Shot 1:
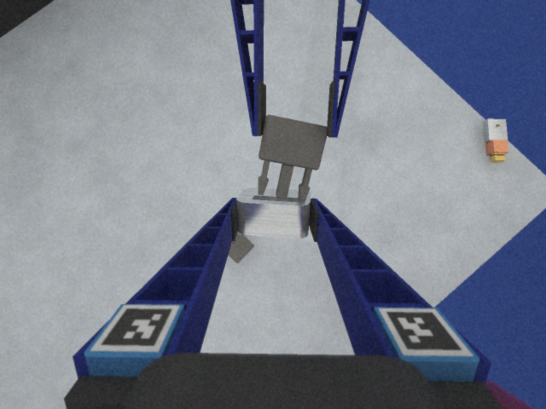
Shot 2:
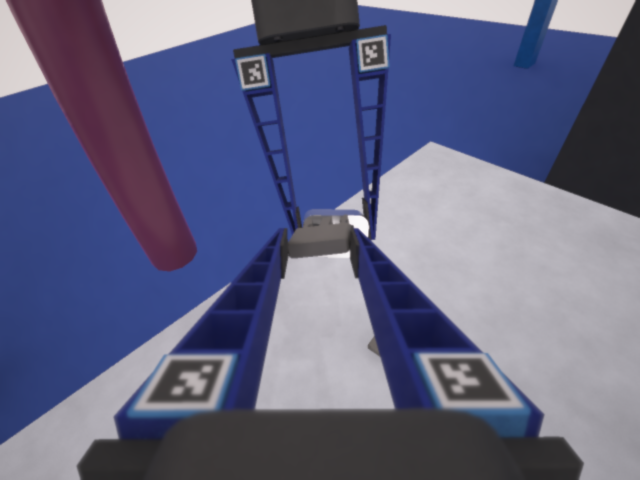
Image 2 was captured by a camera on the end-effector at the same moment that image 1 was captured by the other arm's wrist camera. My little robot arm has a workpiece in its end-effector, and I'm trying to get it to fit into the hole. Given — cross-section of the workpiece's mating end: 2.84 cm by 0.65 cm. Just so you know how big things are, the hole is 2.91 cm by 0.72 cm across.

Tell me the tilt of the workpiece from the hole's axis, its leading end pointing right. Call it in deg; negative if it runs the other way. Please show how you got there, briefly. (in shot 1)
Leading end at (280, 197)
30 mm back along its center line: (292, 142)
If it were straight, that would be at (281, 142)
The difference has a component of 11.0 px right
At about 1.94 px/mm, that's 11.0 / 1.94 = 5.7 mm
Its tail end leans asin(5.7 / 30) = 11° that way, so its leading end points left
=> -11

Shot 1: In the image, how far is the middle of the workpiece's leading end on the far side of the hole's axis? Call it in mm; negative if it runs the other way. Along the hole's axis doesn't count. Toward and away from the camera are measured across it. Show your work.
Shot 1: leading end at (280, 197), hole at (278, 198)
Shot 2: leading end at (328, 221), hole at (331, 229)
Let g be the gap along the axis, d the offset away from shot 1's camera, and s the offset to the right in shot 1
s ≈ 1.6 mm
In shot 1 it looks 0.9 mm out along the axis: 0.94 g + 0.34 d = 0.9
In shot 2 it looks -5.1 mm out along the axis: 0.26 g + 0.96 d - 0.1 s = -5.1
Solving: g = 3.1 mm, d = -6.0 mm
=> -6.0

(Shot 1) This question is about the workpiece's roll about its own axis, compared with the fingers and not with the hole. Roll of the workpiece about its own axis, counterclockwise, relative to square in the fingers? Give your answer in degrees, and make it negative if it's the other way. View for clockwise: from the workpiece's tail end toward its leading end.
11

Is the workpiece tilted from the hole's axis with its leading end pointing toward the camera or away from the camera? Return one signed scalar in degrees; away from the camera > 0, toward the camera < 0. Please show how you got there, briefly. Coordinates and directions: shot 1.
If it were straight, the workpiece would be seen about 71° from end-on
It's seen about 76° from end-on
Its tail end leans 76 - 71 = 5° away from the camera, so its leading end points toward the camera
=> -5

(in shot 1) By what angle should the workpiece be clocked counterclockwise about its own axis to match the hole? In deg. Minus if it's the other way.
-11
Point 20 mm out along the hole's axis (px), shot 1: (278, 164)
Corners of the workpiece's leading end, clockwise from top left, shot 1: (257, 191), (302, 199), (304, 203), (257, 194)
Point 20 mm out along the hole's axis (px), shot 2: (333, 238)
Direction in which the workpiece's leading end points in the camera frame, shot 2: [0.18, -0.34, 0.92]
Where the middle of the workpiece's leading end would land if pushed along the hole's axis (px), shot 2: (328, 220)
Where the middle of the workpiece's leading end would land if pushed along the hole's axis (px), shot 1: (280, 202)

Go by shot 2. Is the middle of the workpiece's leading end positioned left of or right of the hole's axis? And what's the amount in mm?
2.2 mm left

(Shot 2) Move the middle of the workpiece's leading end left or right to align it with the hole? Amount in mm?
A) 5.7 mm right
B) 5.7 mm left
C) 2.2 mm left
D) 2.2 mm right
D
